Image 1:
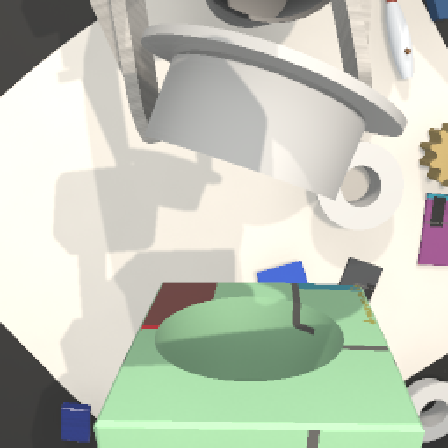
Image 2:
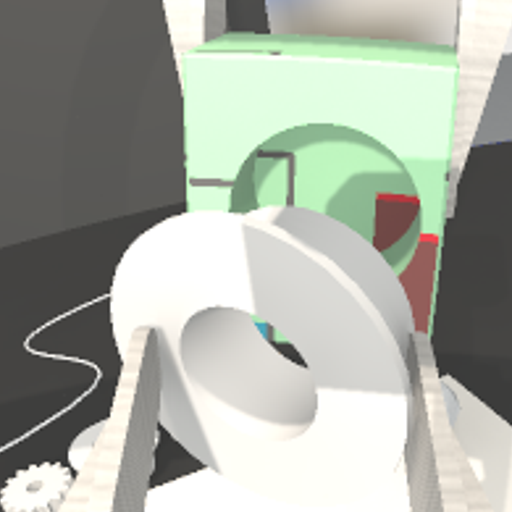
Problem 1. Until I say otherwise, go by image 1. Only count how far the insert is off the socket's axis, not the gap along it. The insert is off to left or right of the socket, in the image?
Left

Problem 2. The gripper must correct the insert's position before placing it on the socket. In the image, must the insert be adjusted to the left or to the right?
To the right

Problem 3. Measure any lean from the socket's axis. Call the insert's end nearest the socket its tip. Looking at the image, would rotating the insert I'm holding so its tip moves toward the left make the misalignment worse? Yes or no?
Yes

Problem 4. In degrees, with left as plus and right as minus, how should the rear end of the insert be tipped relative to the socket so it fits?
+19.6°

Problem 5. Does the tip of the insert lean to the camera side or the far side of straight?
It leans to the camera side, by 6.8°.

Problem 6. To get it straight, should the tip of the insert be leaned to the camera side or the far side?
Lean it 6.8° to the far side.

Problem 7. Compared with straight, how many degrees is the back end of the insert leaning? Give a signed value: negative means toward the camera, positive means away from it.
+6.8°

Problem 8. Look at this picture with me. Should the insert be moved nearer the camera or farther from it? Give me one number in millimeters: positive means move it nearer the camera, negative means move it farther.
+4 mm

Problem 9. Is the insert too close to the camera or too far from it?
Too far

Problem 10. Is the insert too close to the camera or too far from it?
Too far
